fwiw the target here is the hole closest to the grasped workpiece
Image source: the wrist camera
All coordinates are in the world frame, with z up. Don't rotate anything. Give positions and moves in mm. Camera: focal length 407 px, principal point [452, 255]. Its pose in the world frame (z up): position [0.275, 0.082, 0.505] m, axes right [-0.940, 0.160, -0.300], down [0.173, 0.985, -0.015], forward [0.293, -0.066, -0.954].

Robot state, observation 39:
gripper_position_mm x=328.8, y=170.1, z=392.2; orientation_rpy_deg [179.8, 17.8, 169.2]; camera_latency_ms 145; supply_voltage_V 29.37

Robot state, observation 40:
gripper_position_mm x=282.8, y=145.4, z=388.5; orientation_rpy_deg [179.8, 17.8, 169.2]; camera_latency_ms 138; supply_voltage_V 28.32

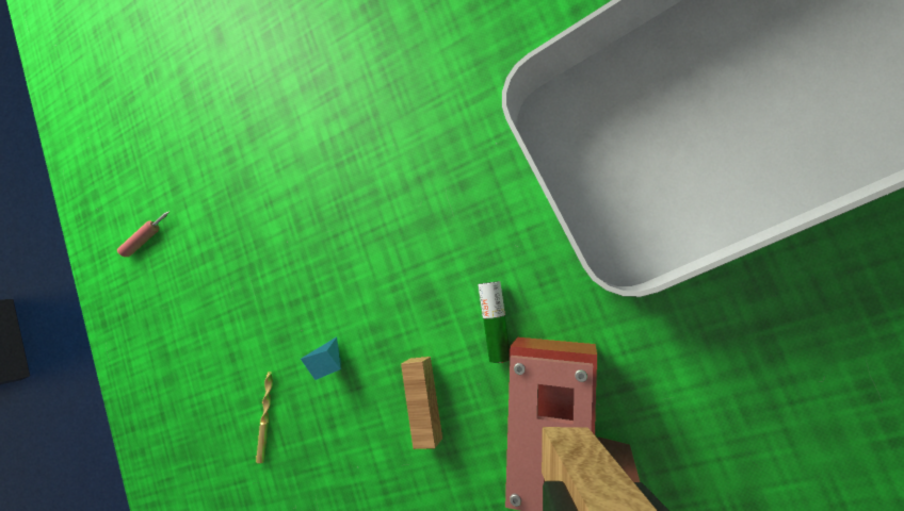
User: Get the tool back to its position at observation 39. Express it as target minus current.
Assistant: x=46.0, y=24.7, z=3.7

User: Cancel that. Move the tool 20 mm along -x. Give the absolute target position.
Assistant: x=262.8, y=145.4, z=388.5

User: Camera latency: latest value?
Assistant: 138 ms
